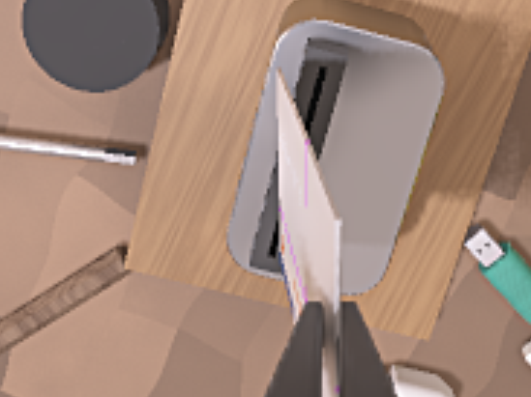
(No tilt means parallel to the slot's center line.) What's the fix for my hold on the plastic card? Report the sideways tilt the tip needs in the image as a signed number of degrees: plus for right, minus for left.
9°

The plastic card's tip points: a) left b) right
a

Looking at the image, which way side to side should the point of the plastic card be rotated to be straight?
Right

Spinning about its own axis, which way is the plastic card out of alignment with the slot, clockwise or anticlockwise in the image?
It's out anticlockwise.

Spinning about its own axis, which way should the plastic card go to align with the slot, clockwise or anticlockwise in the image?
It should go clockwise.

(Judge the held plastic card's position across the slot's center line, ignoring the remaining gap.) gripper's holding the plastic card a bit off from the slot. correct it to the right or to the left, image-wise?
to the right

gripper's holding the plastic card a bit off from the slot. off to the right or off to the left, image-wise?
to the left

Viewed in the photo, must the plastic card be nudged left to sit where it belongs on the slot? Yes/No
No
